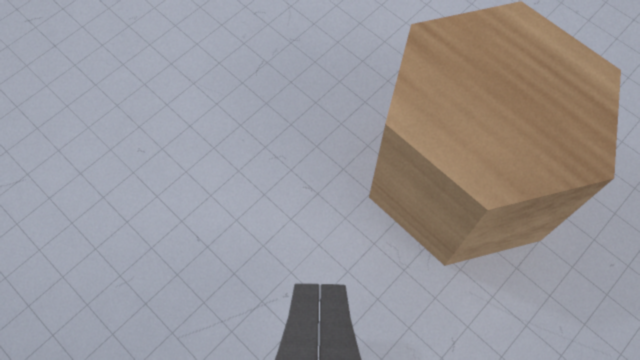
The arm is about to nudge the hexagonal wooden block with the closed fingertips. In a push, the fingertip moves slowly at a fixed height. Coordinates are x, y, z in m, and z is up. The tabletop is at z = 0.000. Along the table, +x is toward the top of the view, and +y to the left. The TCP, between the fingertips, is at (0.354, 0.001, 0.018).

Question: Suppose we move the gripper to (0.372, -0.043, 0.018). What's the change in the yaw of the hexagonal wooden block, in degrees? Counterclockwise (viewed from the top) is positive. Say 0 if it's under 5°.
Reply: 29
